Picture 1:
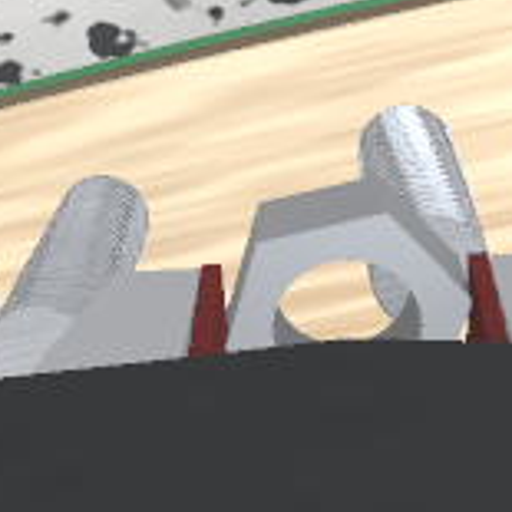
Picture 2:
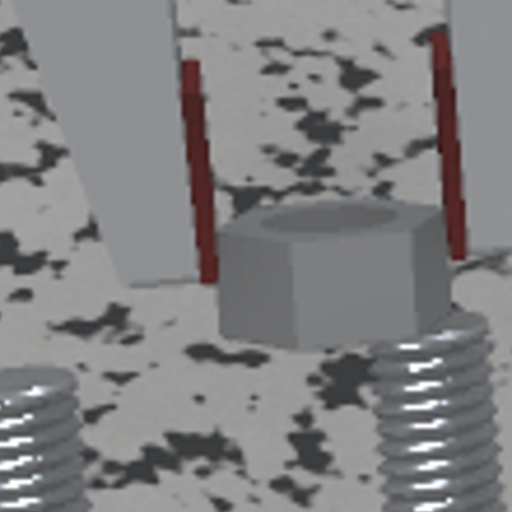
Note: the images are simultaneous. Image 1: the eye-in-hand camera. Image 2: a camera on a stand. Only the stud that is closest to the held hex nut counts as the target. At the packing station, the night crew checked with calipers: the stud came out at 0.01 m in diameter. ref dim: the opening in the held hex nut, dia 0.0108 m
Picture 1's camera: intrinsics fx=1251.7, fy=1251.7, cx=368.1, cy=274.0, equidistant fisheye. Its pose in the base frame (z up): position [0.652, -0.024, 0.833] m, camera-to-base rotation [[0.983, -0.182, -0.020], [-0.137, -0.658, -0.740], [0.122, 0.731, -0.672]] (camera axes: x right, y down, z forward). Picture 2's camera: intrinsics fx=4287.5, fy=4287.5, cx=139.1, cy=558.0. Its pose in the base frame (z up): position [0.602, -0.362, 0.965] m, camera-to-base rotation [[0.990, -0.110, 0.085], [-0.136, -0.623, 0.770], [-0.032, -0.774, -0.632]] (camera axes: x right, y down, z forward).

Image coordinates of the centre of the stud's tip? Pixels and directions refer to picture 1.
(431, 276)

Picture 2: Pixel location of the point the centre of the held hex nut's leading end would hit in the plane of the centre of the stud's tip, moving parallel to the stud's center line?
(337, 332)

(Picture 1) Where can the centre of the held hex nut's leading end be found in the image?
(342, 281)

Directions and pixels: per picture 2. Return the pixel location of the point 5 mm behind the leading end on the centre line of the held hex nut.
(332, 263)

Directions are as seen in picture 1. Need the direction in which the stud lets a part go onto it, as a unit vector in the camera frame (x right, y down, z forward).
[-0.03, -0.39, 0.92]

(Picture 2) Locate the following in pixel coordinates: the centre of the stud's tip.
(427, 323)

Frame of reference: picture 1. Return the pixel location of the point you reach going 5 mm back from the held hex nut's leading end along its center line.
(345, 308)

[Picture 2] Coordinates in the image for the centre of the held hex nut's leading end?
(336, 326)

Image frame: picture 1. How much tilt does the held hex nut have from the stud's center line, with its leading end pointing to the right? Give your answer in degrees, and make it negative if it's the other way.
-2

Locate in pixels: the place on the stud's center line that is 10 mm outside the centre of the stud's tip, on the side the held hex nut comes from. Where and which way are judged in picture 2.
(415, 197)

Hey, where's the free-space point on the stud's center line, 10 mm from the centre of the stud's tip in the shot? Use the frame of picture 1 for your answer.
(442, 332)

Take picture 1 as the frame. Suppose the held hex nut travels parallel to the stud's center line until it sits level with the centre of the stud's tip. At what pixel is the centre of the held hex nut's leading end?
(341, 279)

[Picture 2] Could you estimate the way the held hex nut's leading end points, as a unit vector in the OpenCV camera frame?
[0.07, 0.96, 0.26]

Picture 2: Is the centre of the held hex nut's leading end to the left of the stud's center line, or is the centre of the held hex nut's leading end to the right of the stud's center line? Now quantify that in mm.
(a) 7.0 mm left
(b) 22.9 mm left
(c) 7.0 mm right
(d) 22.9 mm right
a

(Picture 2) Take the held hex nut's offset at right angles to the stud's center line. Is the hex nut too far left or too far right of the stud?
left
